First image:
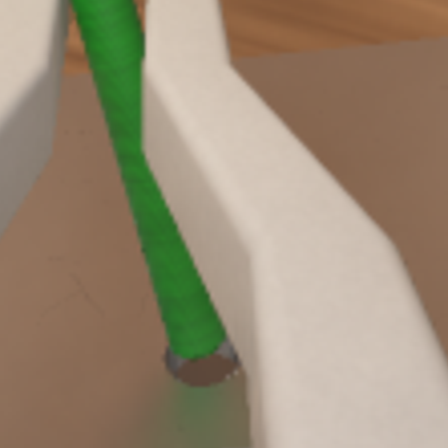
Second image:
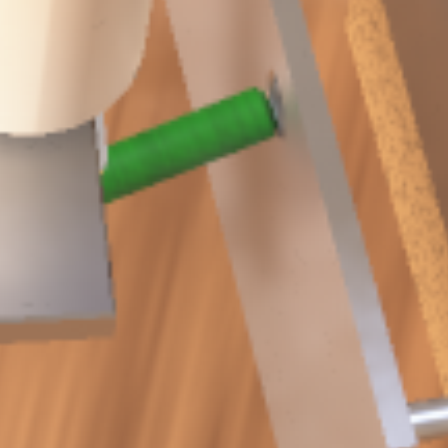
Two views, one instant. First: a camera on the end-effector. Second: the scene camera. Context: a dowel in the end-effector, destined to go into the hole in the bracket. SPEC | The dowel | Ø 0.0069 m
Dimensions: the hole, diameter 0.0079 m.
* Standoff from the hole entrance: 0.7 mm

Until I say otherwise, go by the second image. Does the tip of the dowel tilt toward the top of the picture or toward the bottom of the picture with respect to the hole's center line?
Up
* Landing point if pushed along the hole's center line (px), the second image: (276, 108)
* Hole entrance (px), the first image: (203, 354)
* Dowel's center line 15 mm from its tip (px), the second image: (160, 153)
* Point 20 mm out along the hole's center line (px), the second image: (121, 129)

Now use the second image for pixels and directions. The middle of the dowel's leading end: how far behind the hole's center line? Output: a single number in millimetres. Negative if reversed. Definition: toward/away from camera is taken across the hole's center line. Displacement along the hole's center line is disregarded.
0.5

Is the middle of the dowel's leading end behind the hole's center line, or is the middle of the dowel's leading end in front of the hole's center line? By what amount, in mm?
0.5 mm behind
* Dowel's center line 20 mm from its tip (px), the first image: (153, 178)
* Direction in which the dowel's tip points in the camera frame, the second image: [0.93, -0.37, 0.07]
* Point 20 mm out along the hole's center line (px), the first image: (184, 200)
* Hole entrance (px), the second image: (276, 104)
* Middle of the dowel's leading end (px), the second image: (270, 109)
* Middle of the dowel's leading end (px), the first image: (200, 344)
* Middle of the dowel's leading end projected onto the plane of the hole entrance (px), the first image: (201, 350)

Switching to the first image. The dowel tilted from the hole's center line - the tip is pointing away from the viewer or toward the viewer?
Toward

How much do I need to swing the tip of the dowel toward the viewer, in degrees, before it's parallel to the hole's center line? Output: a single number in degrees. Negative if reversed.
-10
